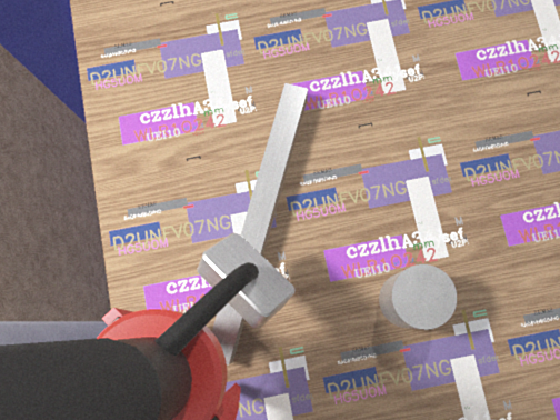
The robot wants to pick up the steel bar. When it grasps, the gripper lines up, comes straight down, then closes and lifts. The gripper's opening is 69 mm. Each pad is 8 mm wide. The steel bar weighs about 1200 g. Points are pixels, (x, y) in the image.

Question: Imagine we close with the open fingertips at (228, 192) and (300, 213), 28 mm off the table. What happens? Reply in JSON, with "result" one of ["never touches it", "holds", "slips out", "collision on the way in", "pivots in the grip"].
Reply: {"result": "never touches it"}
